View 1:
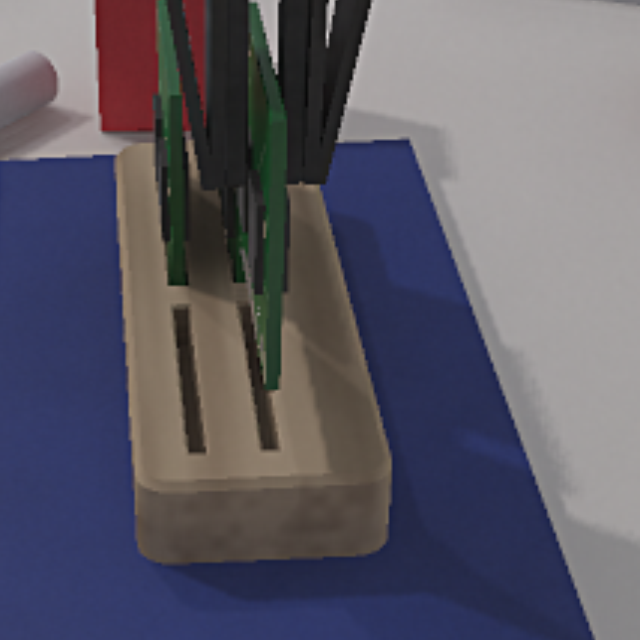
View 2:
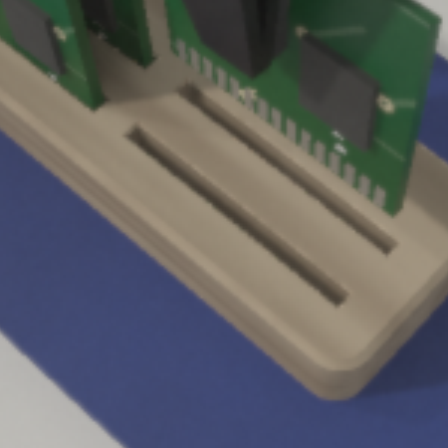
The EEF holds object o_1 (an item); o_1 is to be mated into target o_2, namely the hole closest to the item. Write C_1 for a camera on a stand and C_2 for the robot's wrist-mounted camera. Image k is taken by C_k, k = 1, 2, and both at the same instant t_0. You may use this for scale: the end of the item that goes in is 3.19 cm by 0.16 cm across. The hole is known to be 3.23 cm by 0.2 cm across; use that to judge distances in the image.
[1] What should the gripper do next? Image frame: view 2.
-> It's lined up and straight, so push it straight in.
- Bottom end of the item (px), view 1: (259, 317)
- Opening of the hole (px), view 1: (258, 371)
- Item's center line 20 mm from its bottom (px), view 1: (262, 159)
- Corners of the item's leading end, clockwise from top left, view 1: (240, 251), (253, 250), (279, 391), (265, 392)
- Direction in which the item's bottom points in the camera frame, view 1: [0.05, 0.79, 0.62]
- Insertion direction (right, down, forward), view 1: [0.06, 0.78, 0.62]
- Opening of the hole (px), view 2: (283, 162)
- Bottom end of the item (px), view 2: (282, 126)
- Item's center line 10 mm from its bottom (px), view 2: (282, 72)
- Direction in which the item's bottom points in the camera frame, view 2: [0.01, 0.33, 0.95]
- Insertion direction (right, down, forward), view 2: [0.01, 0.32, 0.95]
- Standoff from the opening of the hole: 7.3 mm
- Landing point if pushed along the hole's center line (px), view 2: (282, 161)
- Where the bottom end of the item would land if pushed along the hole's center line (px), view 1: (258, 370)
